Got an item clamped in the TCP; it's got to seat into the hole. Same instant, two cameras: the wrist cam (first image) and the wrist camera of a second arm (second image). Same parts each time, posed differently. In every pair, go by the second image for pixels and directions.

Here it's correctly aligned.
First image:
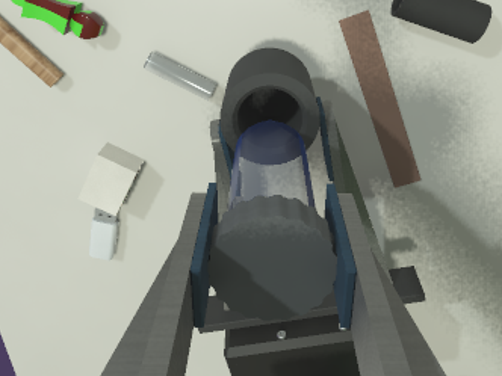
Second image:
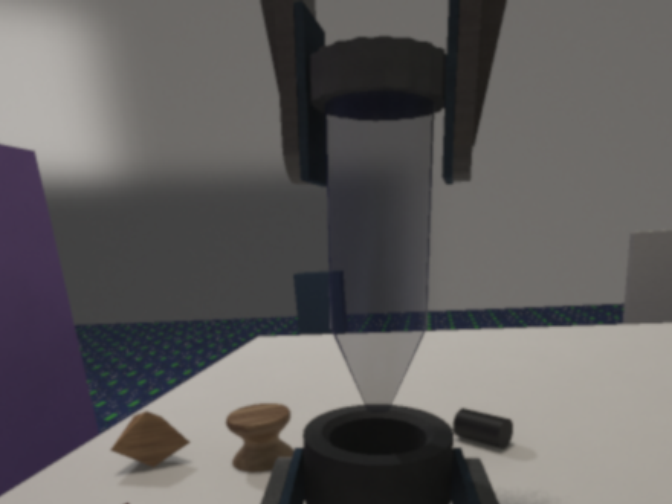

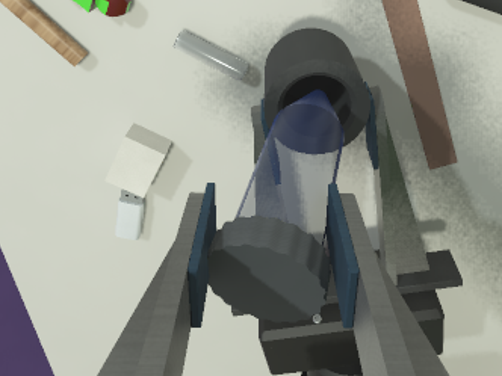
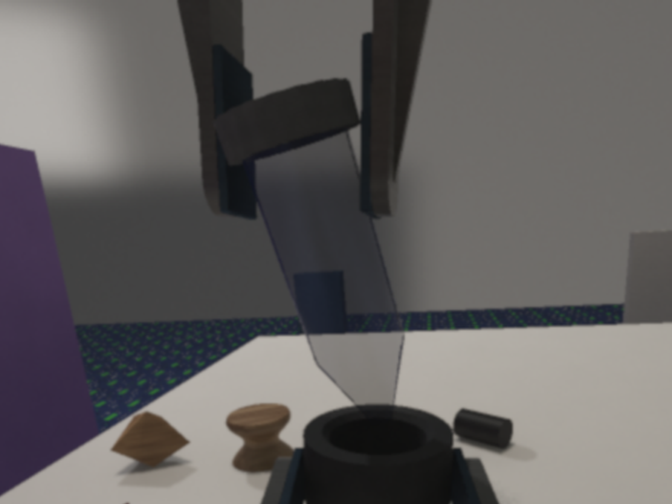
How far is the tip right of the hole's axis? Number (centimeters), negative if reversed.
0.11
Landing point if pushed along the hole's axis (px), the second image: (381, 421)
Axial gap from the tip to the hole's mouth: 0.11 cm

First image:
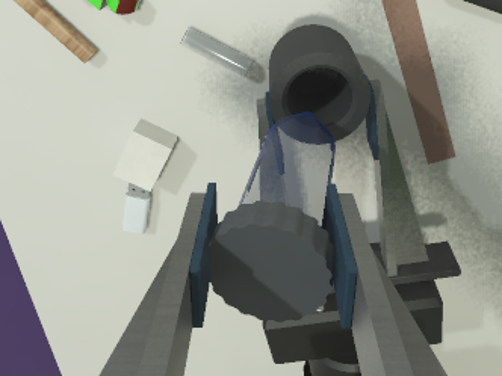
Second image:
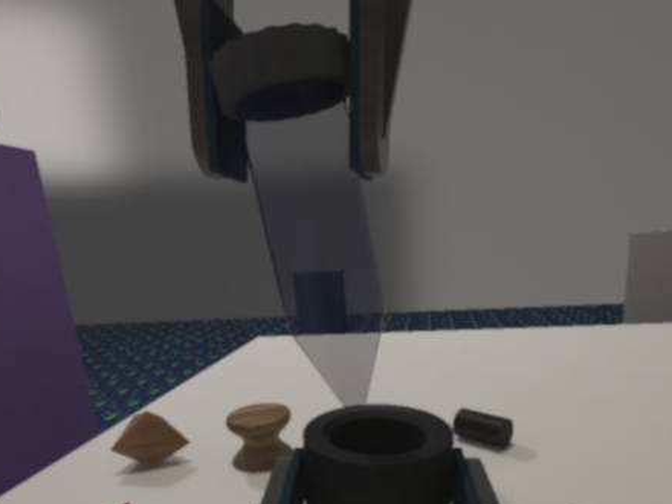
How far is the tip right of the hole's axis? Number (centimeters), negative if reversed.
-0.66
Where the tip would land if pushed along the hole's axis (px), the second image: (355, 433)
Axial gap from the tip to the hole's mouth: 0.92 cm
